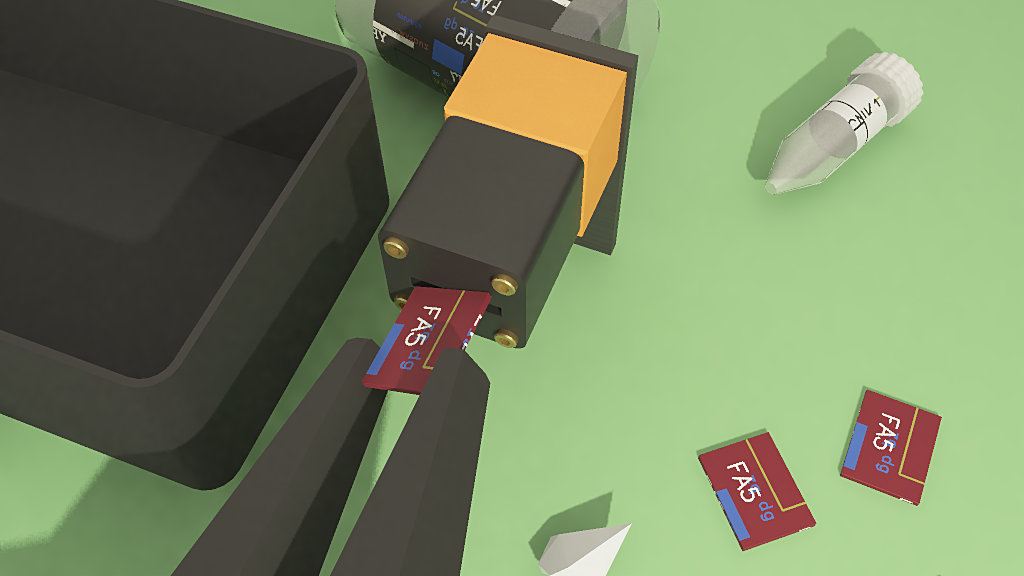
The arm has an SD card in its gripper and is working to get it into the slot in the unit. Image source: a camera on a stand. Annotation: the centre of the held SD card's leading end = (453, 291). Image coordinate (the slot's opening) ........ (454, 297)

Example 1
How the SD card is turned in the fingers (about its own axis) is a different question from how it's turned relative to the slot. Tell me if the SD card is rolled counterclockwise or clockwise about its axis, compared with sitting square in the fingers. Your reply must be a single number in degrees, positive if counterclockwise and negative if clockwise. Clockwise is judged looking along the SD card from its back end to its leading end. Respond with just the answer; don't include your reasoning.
0
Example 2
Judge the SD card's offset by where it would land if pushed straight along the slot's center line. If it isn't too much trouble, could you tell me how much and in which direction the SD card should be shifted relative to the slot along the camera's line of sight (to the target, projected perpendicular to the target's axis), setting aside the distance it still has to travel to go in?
3 mm away from the camera
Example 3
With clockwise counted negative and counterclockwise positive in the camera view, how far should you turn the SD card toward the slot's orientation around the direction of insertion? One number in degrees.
-24°
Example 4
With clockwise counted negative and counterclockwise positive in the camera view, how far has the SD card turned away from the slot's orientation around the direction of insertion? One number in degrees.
+24°
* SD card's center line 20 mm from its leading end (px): (420, 351)
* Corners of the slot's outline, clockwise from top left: (409, 277), (500, 308), (500, 317), (411, 286)
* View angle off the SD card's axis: 62°
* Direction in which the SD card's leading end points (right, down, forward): [0.39, -0.77, 0.50]
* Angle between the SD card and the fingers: 6°
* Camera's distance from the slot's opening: 28.6 cm
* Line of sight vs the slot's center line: 62°
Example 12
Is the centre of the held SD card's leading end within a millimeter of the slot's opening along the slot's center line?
Yes
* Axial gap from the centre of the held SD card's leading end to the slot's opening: 0 mm
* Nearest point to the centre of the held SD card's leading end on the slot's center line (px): (454, 297)
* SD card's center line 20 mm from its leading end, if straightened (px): (420, 352)
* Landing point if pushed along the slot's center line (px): (453, 290)
